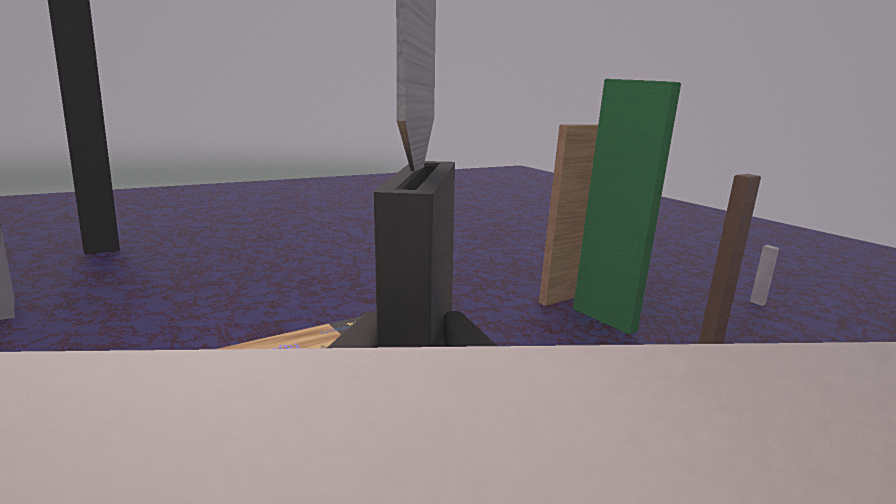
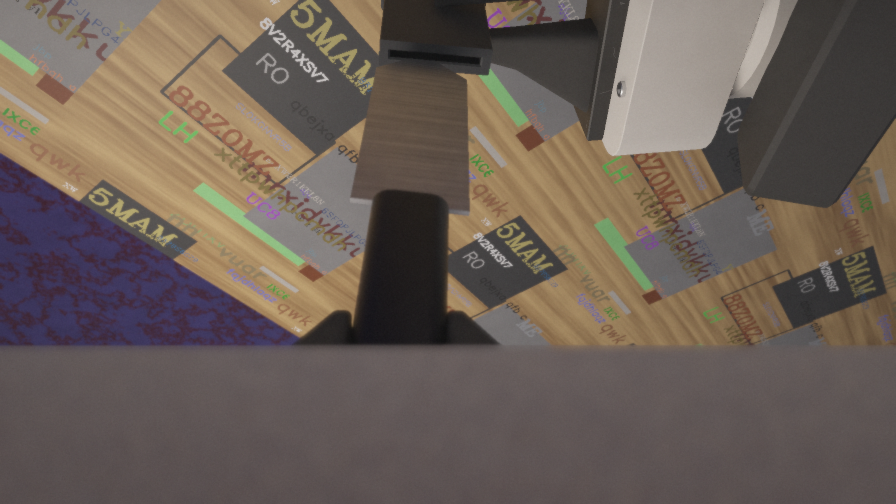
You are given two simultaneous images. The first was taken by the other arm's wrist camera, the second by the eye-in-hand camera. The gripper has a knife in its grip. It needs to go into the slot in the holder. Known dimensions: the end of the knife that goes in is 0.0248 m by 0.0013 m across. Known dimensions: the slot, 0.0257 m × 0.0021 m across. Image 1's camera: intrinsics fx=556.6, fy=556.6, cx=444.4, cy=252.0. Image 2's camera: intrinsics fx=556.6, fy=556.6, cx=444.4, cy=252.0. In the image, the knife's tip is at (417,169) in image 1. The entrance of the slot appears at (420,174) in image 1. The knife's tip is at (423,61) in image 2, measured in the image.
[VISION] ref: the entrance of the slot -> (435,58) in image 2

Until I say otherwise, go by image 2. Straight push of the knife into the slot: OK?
Not yet. Swing the knife's back end 2° right, pivoting on its tip. Shift the knife 3.5 mm right and 0.8 mm towards the camera. Then slide it straight in.
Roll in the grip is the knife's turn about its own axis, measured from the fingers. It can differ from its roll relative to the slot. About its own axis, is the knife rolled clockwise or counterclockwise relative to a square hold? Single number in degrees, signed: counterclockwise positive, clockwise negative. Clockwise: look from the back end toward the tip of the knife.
-5
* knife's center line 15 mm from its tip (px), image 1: (418,73)
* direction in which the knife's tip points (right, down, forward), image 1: [-0.02, 0.97, 0.25]
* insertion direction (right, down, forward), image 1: [-0.01, 0.96, 0.29]
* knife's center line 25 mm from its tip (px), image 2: (418,110)
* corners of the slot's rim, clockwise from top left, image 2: (389,50), (481,58), (480,65), (389,57)
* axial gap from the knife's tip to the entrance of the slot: 0.3 mm
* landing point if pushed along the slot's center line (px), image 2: (423,60)
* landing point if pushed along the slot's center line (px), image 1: (417,170)
